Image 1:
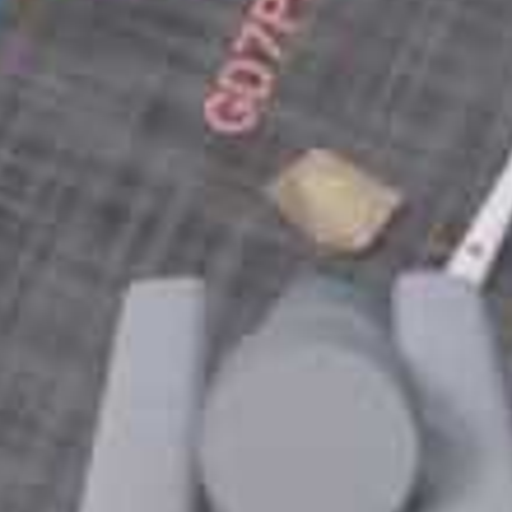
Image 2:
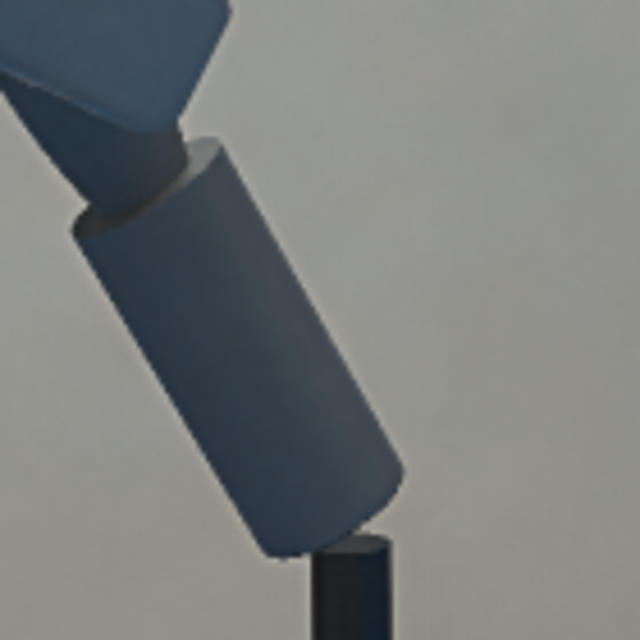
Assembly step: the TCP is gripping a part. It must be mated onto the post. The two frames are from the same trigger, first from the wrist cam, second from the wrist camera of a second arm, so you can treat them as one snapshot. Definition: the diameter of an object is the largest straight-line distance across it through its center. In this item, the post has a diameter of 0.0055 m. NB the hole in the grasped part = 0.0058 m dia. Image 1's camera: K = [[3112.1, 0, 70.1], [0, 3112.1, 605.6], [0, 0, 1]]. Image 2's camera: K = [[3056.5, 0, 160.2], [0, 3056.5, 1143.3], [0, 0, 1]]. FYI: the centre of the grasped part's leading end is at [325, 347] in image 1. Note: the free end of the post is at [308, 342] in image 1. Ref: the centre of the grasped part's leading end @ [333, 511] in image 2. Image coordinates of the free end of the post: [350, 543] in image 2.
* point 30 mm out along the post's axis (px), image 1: [306, 170]
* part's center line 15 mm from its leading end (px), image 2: [220, 317]
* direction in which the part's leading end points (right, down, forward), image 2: [0.50, 0.72, 0.48]
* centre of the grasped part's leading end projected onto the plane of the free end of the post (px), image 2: [334, 550]
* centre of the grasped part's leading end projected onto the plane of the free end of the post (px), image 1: [325, 361]
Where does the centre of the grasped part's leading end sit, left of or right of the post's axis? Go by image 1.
right
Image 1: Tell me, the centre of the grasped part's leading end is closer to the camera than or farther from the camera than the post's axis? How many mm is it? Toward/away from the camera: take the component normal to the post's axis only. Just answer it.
2 mm closer
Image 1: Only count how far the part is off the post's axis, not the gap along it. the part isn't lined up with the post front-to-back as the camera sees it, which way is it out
forward, toward the camera
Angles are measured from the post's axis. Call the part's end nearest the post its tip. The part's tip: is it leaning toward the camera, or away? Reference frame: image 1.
away
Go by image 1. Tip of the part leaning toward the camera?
No
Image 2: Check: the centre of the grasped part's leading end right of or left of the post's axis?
left
